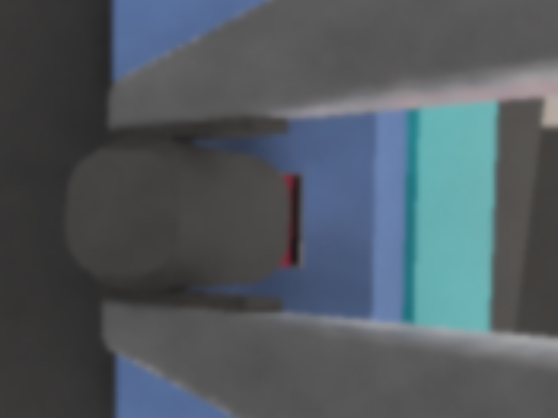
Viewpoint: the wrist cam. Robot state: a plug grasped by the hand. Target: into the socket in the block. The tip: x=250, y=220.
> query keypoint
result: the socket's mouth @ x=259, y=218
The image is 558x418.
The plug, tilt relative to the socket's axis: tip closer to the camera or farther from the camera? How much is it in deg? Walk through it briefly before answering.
Tip at x=250, y=220
30 mm back along its center line: x=166, y=215
If it were straight, that would be at x=144, y=244
The difference has a component of 27.0 px closer to the camera
At about 7.14 px/mm, that's 27.0 / 7.14 = 3.8 mm
Its back end leans asin(3.8 / 30) = 7° that way, so its tip points farther from the camera
Answer: Farther, 7 degrees
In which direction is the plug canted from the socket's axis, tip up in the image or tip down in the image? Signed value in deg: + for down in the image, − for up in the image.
5
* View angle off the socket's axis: 25 degrees
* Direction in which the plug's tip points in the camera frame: [0.54, 0.00, 0.84]
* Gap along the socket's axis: 3.3 mm
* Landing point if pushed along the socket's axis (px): x=259, y=218
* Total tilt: 9 degrees
